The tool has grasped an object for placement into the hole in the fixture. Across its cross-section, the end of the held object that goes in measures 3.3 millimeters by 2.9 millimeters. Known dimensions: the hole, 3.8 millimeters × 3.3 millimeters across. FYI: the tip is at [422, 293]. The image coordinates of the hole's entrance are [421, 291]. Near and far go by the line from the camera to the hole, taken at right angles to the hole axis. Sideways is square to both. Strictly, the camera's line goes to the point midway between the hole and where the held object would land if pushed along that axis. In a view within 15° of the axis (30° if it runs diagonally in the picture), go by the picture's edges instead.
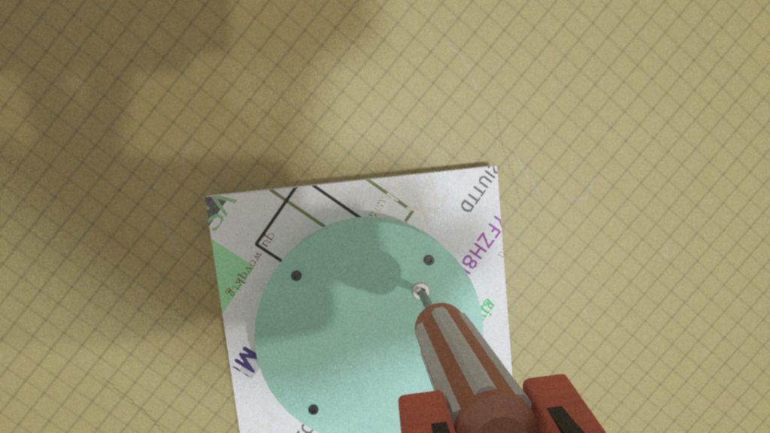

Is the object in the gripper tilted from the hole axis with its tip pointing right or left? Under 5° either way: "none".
none
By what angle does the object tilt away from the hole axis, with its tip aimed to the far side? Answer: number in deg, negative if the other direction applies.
0
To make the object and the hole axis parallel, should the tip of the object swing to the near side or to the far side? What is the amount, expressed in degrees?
0°
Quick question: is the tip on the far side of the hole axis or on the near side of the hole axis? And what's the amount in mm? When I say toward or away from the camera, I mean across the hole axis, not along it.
0.0 mm
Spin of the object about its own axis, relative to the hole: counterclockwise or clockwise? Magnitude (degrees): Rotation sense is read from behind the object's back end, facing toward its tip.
Unclear from this view: probably between 15° clockwise and 15° counterclockwise. A closer look or another angle would help.
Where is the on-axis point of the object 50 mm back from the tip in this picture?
[446, 339]
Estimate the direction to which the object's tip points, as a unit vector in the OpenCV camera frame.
[-0.07, -0.12, 0.99]
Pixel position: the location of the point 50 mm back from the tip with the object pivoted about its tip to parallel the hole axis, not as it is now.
[446, 339]
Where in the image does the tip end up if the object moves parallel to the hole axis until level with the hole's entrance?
[421, 291]
